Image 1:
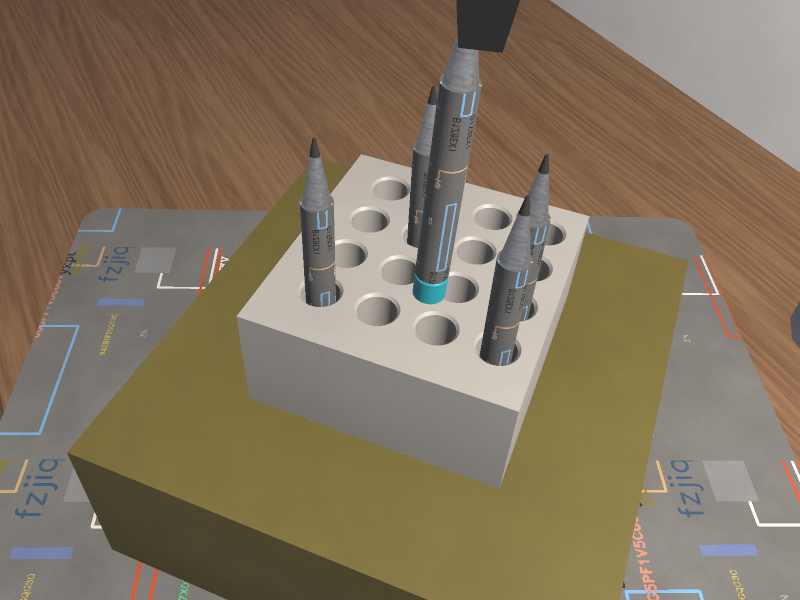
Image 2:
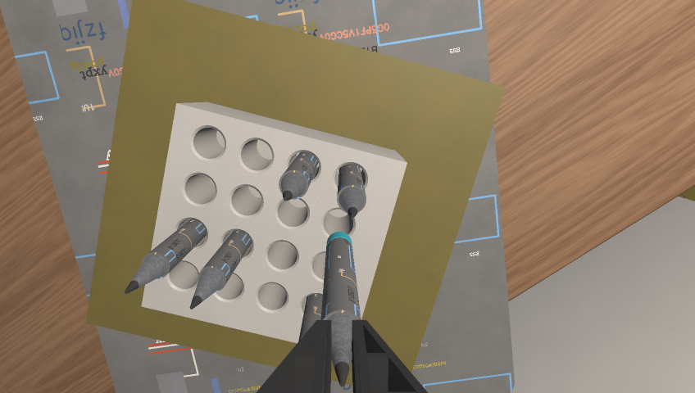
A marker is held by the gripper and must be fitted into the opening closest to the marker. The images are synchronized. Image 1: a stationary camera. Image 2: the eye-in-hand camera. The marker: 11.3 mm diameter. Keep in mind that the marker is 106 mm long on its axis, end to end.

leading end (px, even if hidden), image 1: x=428, y=294
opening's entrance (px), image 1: x=436, y=327
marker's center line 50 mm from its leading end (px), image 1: x=446, y=176
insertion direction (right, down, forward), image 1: [-0.04, 0.70, 0.71]
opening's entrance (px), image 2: x=338, y=224
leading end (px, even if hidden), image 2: x=339, y=243
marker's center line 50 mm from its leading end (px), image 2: x=340, y=285
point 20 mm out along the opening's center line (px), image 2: x=337, y=237
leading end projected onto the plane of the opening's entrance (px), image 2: x=339, y=231
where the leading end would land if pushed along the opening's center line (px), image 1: x=425, y=327
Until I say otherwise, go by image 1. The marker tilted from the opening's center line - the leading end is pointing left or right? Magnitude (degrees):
left, 2°
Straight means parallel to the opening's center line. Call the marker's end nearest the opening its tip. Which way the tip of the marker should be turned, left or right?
It should be turned to the right.
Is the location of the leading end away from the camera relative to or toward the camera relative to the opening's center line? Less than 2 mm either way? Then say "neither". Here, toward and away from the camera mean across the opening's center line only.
neither
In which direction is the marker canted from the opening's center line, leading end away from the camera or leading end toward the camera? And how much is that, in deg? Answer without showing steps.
away, 1°
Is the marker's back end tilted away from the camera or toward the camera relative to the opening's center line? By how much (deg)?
toward, 1°
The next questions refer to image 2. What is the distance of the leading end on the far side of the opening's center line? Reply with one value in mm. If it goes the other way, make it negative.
3.8
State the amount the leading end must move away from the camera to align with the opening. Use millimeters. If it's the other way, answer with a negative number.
-3.8
